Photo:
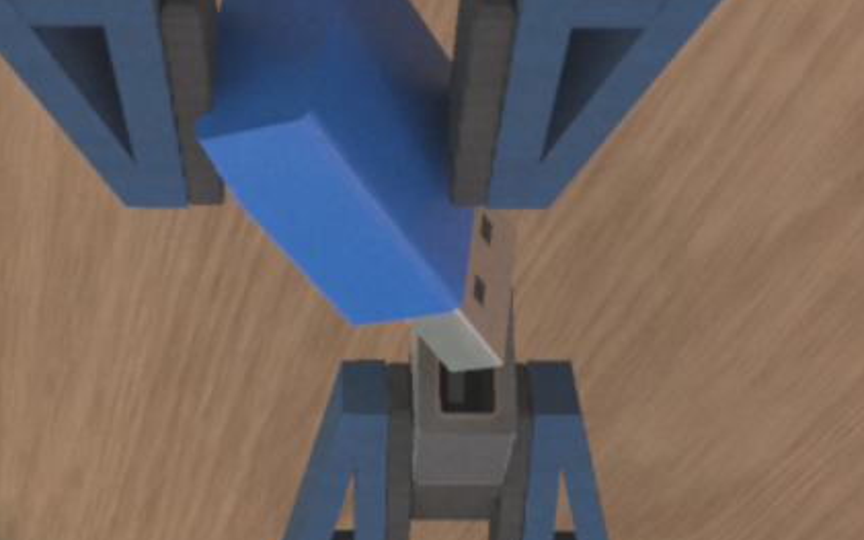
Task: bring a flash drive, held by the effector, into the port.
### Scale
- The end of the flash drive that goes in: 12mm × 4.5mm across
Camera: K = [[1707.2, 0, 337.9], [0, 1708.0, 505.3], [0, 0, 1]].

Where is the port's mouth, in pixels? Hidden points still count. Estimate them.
(466,348)
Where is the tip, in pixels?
(484,302)
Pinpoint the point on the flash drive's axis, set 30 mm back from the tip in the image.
(300,67)
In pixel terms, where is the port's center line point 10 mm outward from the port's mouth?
(475,299)
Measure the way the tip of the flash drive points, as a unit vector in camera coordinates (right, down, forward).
[0.46, 0.40, 0.79]
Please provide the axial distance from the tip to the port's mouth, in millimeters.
17.8 mm
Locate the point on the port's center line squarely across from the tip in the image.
(482,255)
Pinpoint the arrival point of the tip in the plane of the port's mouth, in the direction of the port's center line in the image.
(467,391)
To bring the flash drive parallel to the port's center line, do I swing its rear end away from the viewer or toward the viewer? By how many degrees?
Toward, 2 degrees
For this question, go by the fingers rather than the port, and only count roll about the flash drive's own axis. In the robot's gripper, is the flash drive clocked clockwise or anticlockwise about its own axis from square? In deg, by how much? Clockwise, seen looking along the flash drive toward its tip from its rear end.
Clockwise, 8 degrees
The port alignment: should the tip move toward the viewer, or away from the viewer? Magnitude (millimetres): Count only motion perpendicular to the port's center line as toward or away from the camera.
Away, 3.9 mm
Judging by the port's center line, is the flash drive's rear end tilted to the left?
Yes
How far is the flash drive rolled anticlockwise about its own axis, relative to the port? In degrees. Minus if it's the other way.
-6
